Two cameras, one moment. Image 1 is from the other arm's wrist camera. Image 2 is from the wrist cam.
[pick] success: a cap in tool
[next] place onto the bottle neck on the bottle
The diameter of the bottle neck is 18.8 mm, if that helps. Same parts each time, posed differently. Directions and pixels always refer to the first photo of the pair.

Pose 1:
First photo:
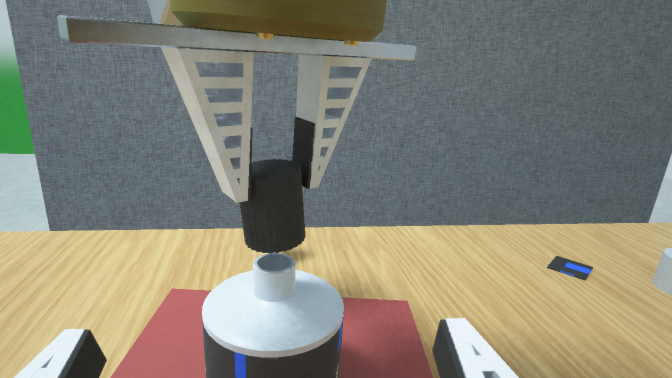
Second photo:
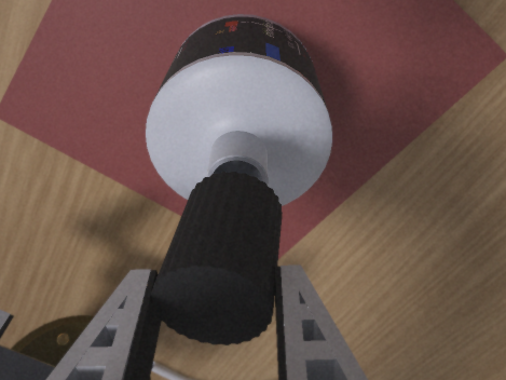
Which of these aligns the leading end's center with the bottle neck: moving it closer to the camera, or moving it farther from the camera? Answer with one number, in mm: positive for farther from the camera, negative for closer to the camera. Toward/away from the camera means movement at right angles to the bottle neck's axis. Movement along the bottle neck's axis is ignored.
0
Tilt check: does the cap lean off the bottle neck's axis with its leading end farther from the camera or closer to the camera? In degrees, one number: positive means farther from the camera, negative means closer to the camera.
3.3
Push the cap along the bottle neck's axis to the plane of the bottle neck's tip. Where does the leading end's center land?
(275,262)
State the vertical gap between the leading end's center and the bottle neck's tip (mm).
12

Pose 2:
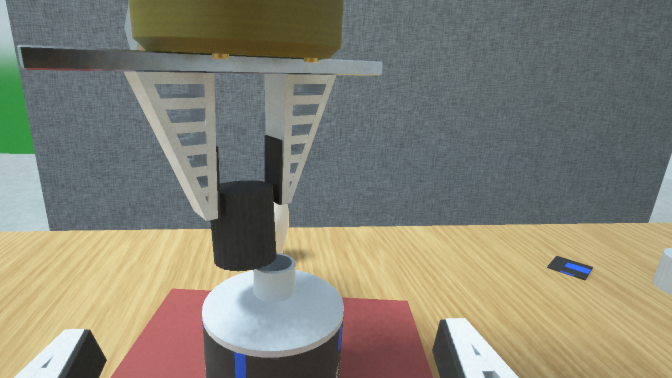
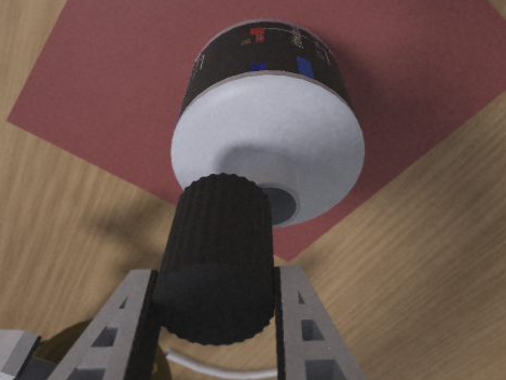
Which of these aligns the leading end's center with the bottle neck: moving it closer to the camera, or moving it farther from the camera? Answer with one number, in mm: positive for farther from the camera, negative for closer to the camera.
4
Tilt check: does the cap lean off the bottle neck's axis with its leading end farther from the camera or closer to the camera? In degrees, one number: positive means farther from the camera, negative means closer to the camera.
-5.6
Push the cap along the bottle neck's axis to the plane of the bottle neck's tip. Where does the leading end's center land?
(245,267)
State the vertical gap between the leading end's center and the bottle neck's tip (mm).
4

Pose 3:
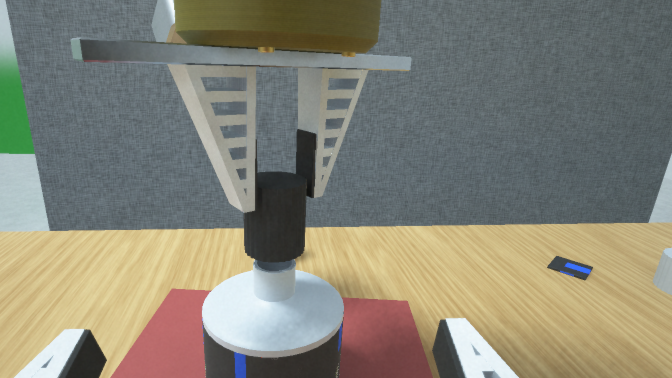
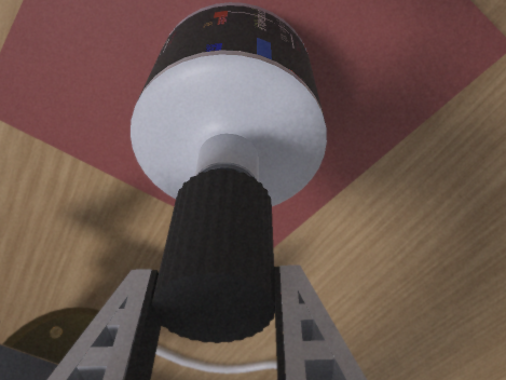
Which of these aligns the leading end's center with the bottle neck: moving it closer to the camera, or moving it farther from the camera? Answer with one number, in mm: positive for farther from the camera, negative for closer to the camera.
0
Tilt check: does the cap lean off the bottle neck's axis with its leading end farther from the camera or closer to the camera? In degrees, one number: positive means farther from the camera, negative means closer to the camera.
0.0
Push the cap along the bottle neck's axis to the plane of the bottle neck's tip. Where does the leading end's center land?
(274,262)
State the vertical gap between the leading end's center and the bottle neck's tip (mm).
7

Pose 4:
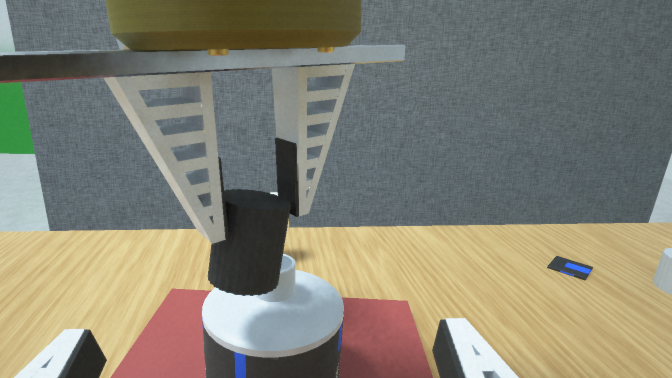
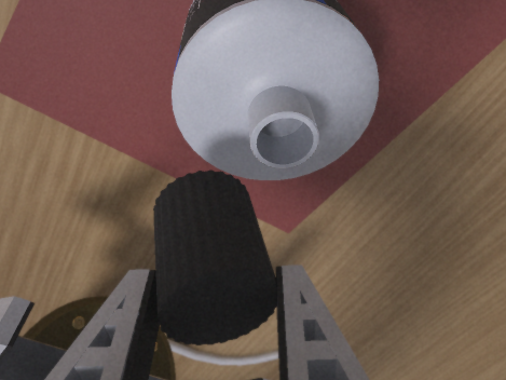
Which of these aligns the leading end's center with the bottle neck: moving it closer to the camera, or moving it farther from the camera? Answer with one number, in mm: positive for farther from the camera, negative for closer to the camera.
25
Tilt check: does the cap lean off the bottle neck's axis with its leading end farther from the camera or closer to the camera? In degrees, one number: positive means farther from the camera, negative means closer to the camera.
-4.9
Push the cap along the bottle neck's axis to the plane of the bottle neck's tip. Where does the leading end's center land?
(243,294)
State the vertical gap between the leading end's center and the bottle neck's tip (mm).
7

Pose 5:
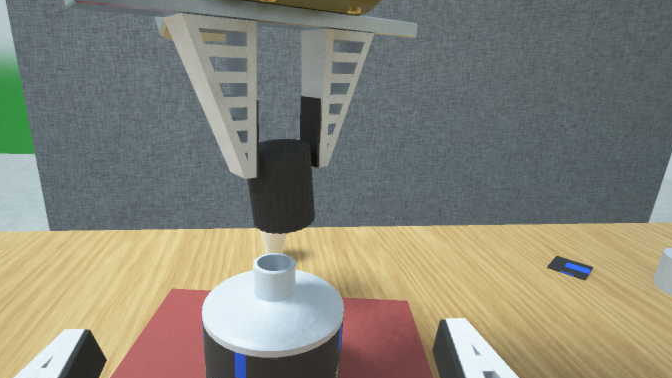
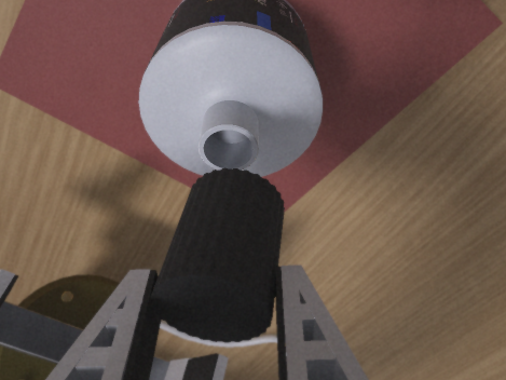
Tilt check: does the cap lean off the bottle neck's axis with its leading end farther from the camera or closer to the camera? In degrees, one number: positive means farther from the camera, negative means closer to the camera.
4.7
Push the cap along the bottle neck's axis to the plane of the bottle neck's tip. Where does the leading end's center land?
(283,262)
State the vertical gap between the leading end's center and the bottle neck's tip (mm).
21
